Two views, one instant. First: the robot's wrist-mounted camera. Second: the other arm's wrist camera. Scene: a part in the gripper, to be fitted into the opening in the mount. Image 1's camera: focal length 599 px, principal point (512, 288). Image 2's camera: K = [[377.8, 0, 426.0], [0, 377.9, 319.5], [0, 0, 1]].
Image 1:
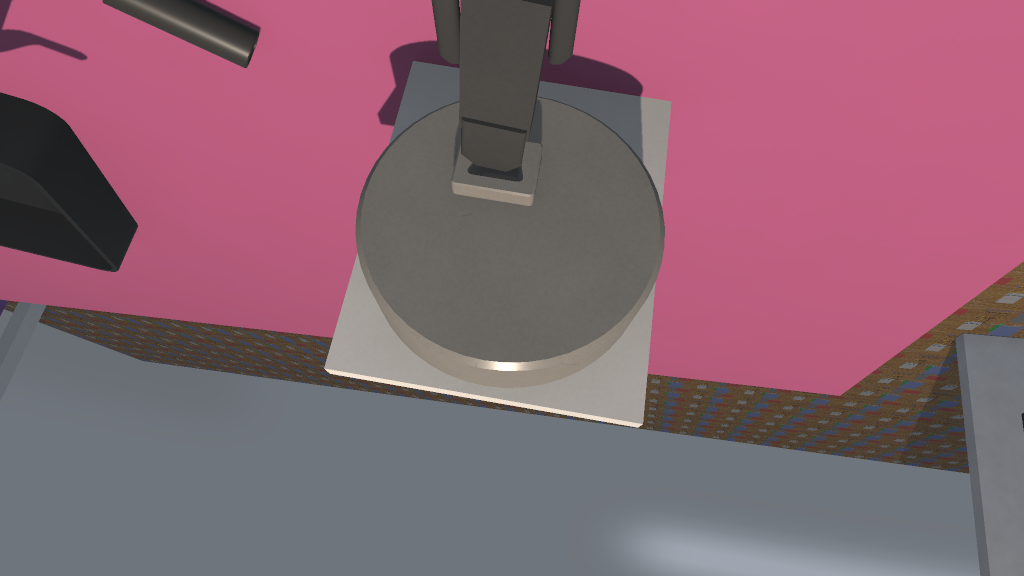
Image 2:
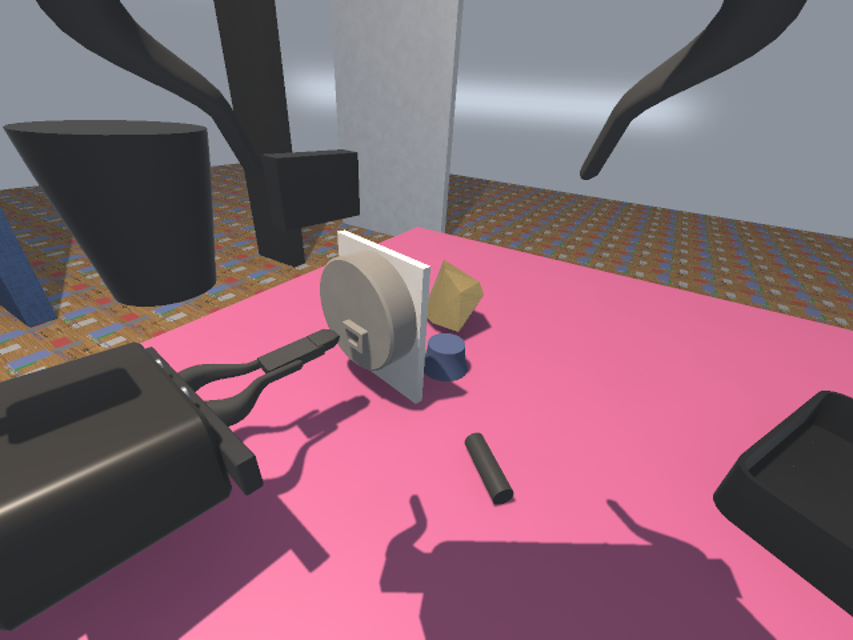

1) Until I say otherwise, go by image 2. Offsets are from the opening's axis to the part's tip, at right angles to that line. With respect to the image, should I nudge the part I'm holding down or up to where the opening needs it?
down
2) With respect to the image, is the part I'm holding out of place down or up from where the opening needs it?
up
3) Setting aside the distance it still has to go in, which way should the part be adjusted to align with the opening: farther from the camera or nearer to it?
Farther
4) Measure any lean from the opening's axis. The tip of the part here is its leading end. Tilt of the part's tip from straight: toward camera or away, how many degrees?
Toward, 5°
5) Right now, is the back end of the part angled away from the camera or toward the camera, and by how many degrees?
Away from the camera, 5 degrees
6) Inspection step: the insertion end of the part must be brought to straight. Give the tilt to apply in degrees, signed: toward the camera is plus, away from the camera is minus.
-5°
